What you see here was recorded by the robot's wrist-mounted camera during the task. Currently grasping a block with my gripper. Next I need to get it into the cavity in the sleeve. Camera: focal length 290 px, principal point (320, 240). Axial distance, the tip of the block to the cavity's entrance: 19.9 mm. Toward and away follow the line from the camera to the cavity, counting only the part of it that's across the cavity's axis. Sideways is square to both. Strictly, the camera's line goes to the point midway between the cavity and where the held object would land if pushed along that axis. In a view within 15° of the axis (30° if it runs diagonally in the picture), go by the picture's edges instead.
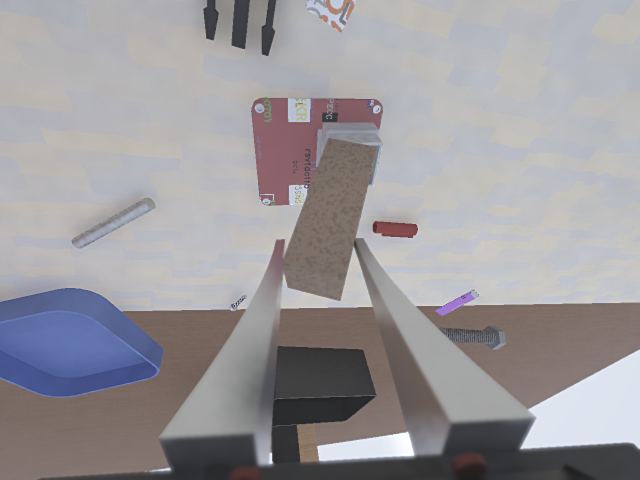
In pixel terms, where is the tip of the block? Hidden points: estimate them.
(350, 160)
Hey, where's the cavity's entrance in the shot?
(355, 166)
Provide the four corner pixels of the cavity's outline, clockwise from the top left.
(336, 146), (380, 145), (371, 184), (331, 185)
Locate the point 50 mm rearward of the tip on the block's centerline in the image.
(328, 231)
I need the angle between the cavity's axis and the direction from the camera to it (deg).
33.2 degrees
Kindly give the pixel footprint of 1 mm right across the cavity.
1.6
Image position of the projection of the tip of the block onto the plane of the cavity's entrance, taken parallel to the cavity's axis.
(342, 144)
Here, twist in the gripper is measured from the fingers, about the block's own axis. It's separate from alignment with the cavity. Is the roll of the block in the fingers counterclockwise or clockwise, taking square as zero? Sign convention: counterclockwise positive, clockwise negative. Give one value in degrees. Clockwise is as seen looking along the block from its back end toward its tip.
+2.4
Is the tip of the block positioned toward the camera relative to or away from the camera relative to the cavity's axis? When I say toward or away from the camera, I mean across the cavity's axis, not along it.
Toward
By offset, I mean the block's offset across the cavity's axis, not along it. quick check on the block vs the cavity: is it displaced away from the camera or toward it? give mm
toward the camera, 18.3 mm
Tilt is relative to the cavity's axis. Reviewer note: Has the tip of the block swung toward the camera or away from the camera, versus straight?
The tip has swung 3.0° toward the camera.
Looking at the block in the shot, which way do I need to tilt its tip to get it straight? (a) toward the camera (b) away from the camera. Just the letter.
b
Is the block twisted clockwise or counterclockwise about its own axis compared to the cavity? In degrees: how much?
Counterclockwise, 2.7 degrees
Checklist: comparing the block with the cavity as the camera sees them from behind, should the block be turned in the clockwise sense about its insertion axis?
Yes
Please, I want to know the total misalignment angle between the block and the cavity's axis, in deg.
29.6 degrees
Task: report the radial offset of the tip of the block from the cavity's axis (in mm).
18.4 mm
